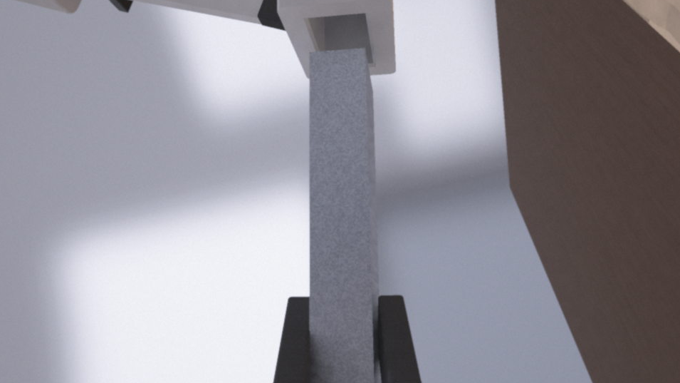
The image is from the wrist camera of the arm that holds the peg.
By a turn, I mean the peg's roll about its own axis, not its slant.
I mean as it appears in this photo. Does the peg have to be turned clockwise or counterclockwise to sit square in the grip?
clockwise
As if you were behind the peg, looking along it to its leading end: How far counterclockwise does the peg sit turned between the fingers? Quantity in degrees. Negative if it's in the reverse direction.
7
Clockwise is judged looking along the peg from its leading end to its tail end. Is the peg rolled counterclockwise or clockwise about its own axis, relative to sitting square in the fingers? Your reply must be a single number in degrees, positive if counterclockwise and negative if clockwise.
-7
